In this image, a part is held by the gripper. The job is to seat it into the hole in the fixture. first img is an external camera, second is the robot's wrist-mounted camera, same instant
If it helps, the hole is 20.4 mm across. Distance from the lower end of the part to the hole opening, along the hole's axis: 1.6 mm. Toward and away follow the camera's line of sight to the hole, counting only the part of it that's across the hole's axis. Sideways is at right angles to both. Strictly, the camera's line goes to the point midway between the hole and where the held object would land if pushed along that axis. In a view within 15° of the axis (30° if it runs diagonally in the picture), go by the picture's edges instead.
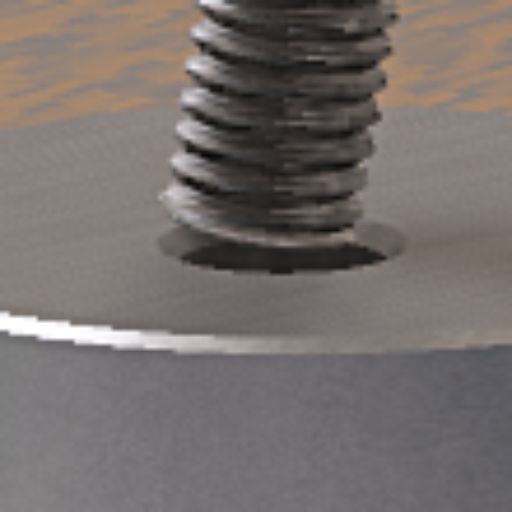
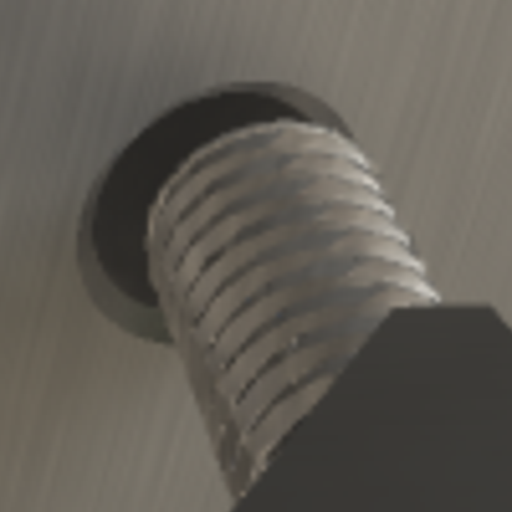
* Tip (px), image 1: (258, 223)
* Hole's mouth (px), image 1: (283, 242)
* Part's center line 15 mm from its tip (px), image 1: (285, 71)
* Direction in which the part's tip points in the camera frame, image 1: [-0.14, 0.90, 0.41]
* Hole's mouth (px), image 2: (223, 216)
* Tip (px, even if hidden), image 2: (263, 216)
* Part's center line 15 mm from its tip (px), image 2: (316, 339)
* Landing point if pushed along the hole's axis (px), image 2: (254, 206)
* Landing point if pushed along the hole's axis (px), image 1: (258, 239)
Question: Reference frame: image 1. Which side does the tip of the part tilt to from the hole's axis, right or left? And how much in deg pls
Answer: Left, 9 degrees
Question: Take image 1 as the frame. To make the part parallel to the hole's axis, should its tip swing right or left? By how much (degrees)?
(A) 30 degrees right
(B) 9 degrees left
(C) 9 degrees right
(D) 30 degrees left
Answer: C
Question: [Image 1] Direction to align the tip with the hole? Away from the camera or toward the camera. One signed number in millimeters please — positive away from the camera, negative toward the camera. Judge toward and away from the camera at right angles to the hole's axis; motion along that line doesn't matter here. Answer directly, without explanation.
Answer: -1
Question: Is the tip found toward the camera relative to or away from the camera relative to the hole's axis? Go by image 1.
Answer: Away
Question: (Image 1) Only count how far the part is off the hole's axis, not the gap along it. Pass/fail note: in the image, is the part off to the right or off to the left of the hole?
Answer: Off to the left
